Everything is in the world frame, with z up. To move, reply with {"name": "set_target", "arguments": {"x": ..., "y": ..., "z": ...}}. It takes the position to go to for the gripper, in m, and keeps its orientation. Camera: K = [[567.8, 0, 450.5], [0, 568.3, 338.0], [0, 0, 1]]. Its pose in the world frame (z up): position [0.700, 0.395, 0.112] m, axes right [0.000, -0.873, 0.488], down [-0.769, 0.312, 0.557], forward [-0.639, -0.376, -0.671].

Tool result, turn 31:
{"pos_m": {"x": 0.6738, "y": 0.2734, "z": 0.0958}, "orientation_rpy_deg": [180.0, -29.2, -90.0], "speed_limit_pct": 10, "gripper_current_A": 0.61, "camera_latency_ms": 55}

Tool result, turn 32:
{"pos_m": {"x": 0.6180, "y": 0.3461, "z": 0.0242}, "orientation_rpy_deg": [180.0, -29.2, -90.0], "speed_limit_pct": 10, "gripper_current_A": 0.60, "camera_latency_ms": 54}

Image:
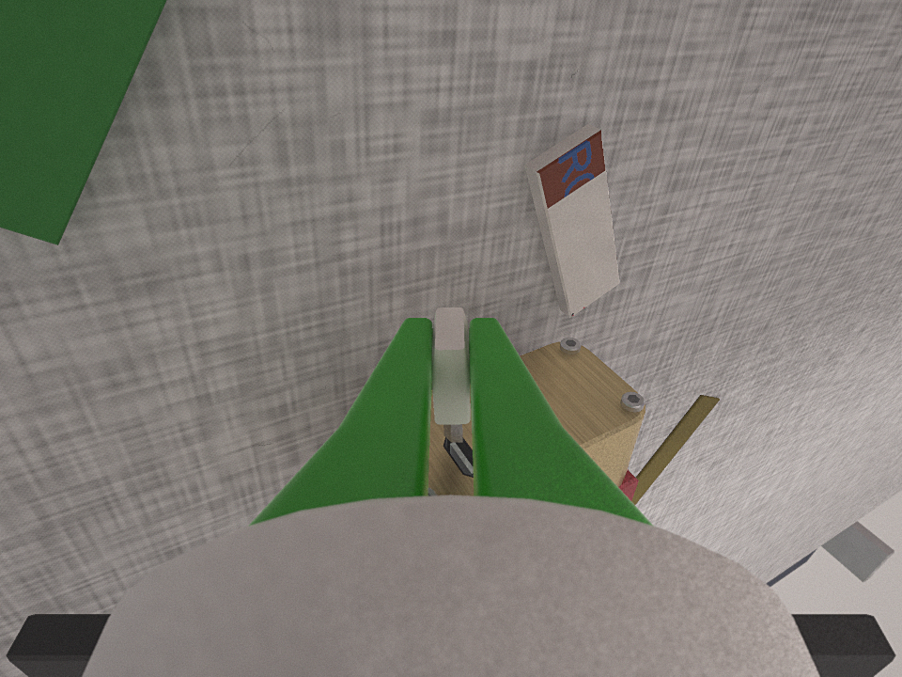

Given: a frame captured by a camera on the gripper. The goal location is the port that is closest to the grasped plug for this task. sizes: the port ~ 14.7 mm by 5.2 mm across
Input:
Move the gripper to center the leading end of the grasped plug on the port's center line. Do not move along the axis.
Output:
{"name": "set_target", "arguments": {"x": 0.6180, "y": 0.3452, "z": 0.0278}}
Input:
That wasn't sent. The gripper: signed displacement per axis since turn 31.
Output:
{"x": -0.0558, "y": 0.0727, "z": -0.0716}
